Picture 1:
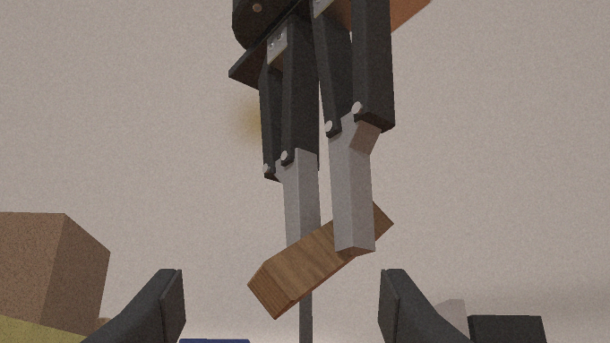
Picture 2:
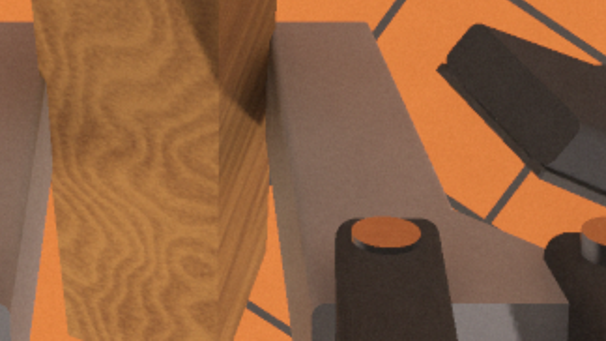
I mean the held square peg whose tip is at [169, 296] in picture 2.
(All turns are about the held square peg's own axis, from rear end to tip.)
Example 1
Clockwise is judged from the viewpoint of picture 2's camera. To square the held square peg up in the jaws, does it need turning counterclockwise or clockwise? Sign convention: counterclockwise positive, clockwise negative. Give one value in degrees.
20
